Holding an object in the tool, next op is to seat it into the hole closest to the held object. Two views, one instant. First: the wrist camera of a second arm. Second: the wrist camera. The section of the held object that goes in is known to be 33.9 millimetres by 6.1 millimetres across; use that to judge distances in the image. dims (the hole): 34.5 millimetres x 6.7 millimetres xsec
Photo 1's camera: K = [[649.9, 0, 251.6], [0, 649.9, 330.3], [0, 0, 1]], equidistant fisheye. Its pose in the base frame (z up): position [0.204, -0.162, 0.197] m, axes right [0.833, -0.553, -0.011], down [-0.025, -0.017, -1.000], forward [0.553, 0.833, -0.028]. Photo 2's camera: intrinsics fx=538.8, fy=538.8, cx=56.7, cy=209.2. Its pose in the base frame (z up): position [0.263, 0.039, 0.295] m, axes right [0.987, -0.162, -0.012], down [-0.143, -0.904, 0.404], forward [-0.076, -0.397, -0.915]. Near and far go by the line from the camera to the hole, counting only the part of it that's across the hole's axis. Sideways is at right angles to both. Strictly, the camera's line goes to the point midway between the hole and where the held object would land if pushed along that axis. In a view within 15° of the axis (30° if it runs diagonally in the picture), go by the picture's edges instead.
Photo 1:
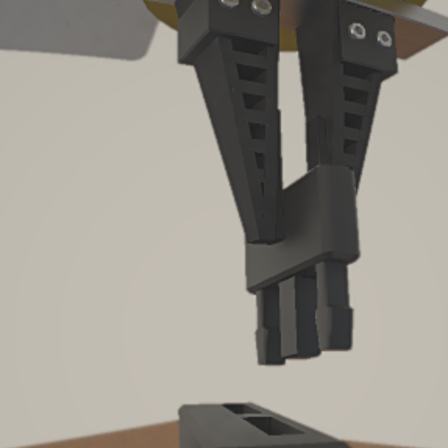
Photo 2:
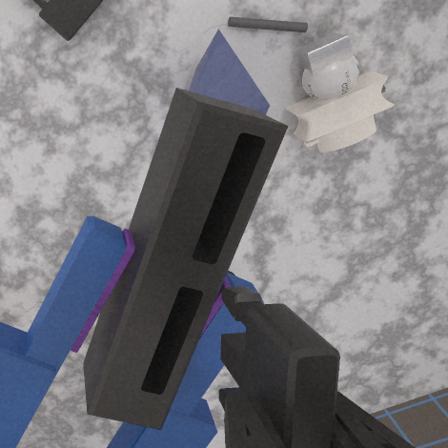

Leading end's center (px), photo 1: (301, 358)
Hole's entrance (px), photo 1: (269, 424)
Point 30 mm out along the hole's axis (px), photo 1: (266, 273)
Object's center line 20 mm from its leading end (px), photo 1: (297, 268)
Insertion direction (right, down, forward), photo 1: [0.02, 1.00, -0.04]
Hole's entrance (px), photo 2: (171, 342)
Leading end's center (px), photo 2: (232, 344)
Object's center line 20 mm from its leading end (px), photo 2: (267, 390)
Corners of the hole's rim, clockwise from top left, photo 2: (180, 285), (204, 291), (162, 395), (139, 390)
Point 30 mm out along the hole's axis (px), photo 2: (198, 420)
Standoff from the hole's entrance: 12.9 mm
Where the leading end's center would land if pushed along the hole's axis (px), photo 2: (217, 316)
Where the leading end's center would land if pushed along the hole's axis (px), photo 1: (302, 417)
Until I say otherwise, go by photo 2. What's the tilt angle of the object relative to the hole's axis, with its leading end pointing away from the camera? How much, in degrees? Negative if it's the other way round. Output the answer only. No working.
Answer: 4.8
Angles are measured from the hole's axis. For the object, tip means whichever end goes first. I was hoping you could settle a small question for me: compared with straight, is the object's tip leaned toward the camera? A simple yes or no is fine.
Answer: No
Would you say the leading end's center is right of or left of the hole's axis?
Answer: Right
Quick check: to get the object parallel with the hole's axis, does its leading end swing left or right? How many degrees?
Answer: 5.2° right
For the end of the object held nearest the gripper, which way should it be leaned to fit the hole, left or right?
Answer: left
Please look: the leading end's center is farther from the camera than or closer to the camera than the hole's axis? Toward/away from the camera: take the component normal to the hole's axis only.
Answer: Closer
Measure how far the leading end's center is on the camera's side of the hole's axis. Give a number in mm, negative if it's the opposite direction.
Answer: 2.4
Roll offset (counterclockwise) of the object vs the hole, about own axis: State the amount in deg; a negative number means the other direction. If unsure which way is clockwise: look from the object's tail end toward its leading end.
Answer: 17.4
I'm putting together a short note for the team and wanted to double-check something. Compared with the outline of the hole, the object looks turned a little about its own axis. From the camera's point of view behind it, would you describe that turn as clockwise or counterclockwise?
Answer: Counterclockwise
